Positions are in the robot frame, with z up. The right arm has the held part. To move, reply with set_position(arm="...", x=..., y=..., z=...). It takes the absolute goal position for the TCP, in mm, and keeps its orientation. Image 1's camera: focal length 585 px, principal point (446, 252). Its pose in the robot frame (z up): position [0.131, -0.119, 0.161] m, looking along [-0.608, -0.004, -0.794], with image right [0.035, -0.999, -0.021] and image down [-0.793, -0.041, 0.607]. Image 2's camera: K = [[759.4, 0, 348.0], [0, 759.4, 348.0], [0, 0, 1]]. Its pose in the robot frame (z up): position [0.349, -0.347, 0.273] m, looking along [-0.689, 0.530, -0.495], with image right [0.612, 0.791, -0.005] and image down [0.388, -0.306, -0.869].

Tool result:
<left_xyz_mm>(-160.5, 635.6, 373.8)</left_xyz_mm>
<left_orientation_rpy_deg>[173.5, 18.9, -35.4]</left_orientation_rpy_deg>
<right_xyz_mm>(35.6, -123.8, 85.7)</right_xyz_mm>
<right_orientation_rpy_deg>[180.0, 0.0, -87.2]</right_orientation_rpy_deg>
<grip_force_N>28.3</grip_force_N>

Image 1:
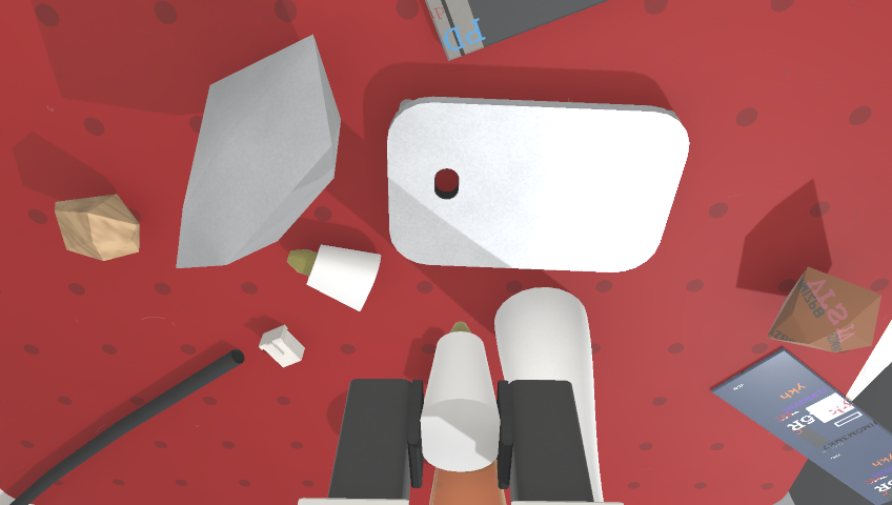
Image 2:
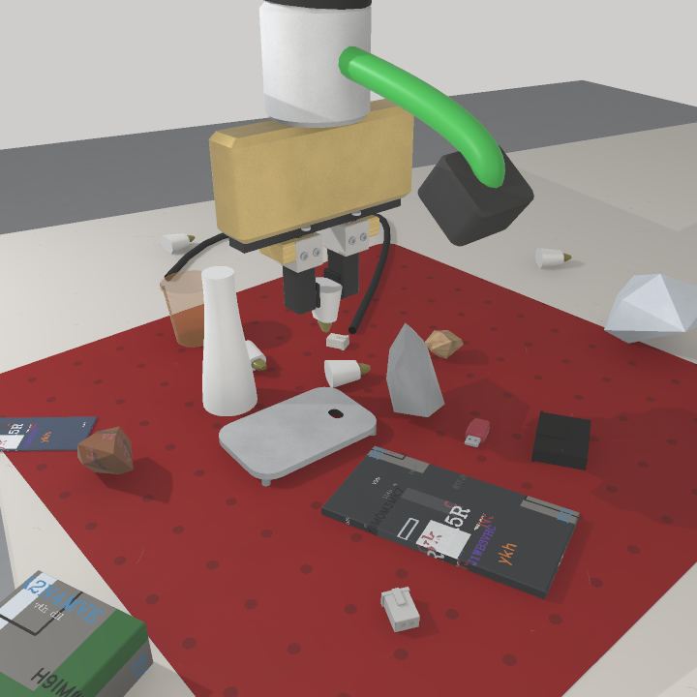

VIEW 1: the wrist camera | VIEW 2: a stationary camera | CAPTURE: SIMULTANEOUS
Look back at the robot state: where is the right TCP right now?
(35.6, -123.8, 85.7)
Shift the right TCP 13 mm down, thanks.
set_position(arm="right", x=35.6, y=-123.8, z=72.7)
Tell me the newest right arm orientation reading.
[180.0, 0.0, -87.2]
